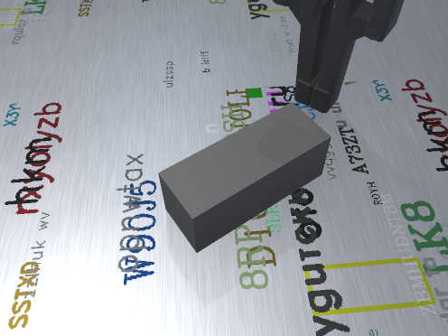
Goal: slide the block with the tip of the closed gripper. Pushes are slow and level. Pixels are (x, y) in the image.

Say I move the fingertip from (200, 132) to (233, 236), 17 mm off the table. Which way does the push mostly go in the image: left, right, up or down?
down

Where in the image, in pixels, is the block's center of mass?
(246, 173)

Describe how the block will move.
It slides, and turns counterclockwise by about 55° (seen from above).
